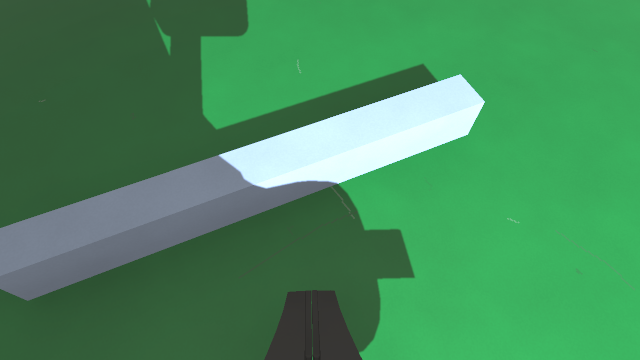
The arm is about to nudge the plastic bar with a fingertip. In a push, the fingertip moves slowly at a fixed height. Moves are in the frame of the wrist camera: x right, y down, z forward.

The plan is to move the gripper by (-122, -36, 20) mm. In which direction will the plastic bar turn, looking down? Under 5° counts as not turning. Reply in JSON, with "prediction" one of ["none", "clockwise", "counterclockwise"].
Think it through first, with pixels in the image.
The push goes from (311, 295) to (20, 195).
In the image, it goes mostly left.
The center of mass is at (266, 175).
The push's line passes below the center of mass.
Pushing left, below the center of mass, turns it clockwise.
Answer: {"prediction": "clockwise"}
